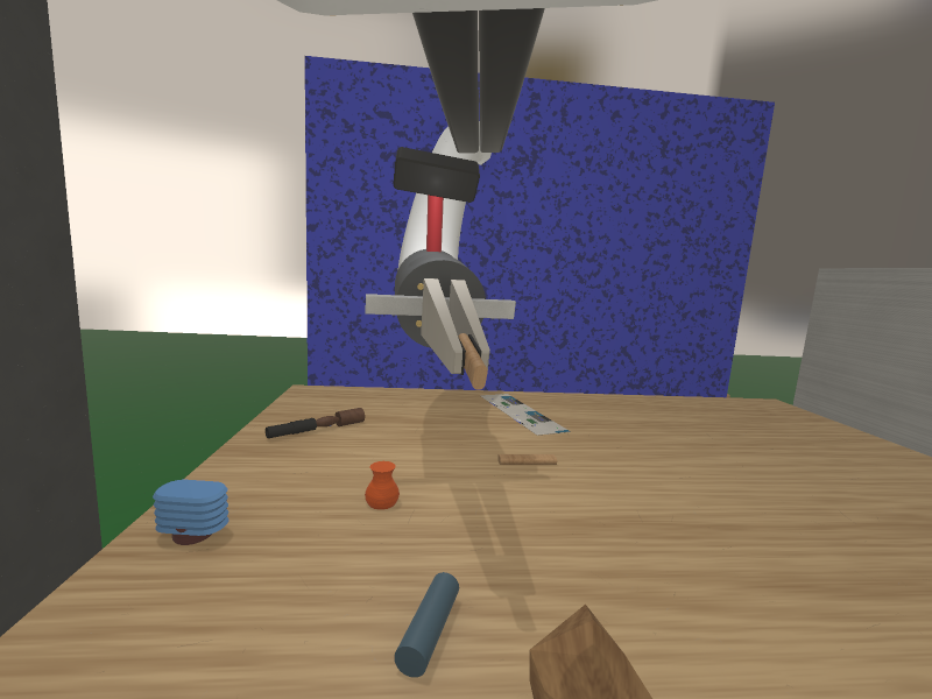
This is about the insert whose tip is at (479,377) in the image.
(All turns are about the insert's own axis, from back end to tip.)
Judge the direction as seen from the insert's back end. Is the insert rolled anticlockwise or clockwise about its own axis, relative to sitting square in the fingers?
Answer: Anticlockwise
